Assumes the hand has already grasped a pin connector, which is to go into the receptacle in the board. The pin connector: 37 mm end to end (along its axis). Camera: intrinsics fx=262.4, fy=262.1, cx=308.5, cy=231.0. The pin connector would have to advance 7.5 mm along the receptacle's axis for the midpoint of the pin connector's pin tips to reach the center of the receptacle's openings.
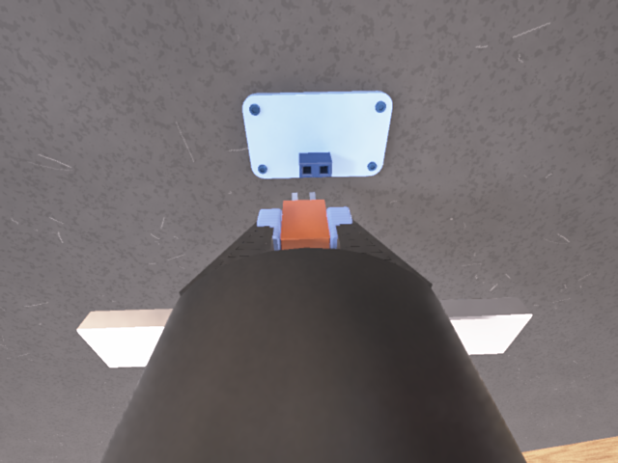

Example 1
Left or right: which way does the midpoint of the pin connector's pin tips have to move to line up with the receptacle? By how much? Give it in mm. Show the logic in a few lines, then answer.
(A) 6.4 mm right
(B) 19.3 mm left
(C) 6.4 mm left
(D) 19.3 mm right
Leading end at [303, 194], receptacle at [315, 170]
Gap along the axis ≈ 7.5 mm
Pushed straight in, it lands at [303, 186]
Its miss has a component of 13.4 px left
Scale that way ≈ 2.11 px/mm
Offset = 13.4 / 2.11 = 6.4 mm
=> A

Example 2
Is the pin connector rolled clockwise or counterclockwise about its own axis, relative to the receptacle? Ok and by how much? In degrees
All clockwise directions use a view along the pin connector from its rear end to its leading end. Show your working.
Across its leading end, its midline runs from [292, 195] to [314, 194]
Matched to the receptacle, that would run from [292, 195] to [314, 194]
So it's rolled about 0°
=> 0°

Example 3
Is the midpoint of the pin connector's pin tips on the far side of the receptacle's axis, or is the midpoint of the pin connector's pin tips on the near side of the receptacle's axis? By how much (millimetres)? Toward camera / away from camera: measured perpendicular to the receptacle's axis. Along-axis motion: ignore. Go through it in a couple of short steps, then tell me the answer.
Leading end at [303, 194], receptacle at [315, 170]
Gap along the axis ≈ 7.5 mm
Pushed straight in, it lands at [303, 186]
Its miss has a component of 15.4 px to the far side
Scale that way ≈ 1.92 px/mm
Offset = 15.4 / 1.92 = 8.0 mm
=> 8.0 mm to the far side
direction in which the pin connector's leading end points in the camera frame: [-0.04, -0.61, 0.79]
